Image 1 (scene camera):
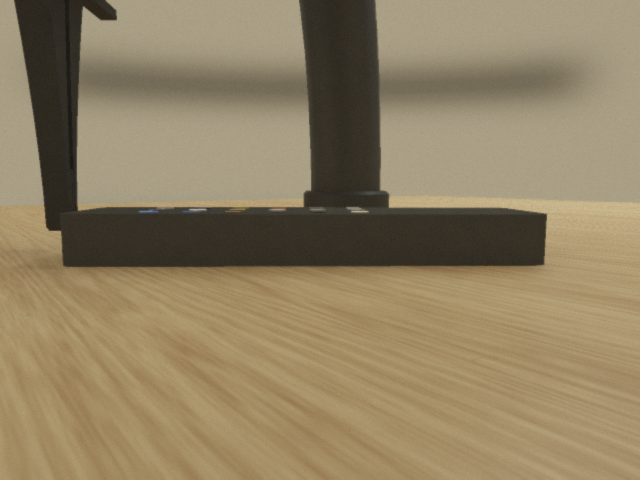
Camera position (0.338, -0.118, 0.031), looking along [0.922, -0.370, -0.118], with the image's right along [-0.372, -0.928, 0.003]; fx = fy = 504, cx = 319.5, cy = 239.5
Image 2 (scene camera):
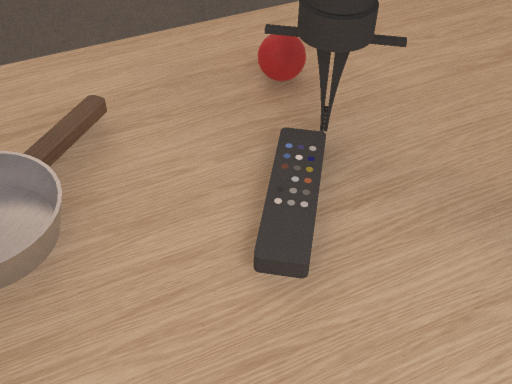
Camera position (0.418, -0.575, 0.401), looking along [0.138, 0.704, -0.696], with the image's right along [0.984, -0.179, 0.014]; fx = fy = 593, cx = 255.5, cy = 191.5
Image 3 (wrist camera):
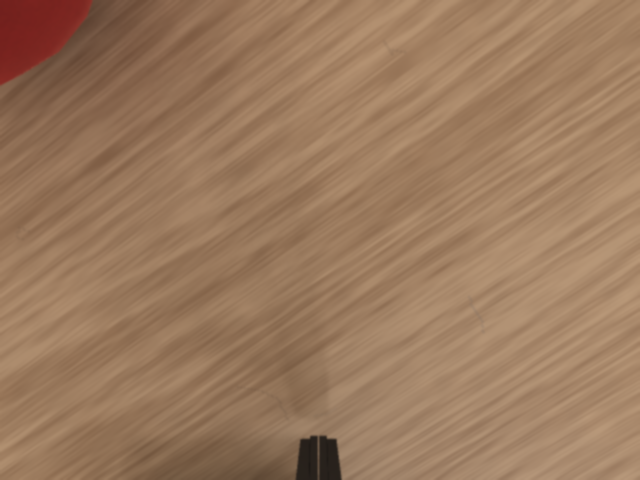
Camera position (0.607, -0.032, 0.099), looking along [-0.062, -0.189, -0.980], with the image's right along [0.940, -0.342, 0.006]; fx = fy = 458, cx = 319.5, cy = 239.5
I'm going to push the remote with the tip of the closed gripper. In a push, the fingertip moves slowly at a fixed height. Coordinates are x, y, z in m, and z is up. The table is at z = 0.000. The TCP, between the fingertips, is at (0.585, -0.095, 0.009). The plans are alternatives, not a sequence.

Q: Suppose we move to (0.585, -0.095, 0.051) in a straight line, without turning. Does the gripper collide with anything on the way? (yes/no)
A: no

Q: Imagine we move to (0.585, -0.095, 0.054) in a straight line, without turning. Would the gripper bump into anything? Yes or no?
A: No

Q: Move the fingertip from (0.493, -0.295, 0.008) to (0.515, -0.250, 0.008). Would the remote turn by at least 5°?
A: No.

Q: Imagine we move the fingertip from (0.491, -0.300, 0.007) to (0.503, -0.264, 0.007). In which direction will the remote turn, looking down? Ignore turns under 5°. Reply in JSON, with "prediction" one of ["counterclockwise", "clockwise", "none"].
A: {"prediction": "none"}

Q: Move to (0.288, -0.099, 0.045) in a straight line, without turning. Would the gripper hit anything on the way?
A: Yes

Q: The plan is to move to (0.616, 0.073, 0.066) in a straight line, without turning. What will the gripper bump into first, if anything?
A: Nothing

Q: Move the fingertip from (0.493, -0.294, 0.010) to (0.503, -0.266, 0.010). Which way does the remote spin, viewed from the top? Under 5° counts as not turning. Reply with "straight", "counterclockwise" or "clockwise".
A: straight

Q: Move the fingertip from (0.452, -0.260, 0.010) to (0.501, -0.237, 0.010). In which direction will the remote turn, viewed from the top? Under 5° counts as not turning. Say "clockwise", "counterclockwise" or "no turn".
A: counterclockwise

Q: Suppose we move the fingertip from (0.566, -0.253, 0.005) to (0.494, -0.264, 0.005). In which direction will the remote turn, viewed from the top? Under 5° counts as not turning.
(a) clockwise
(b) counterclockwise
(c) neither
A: a

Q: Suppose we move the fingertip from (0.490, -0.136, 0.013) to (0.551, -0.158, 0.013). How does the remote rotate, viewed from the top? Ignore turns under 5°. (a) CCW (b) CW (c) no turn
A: b
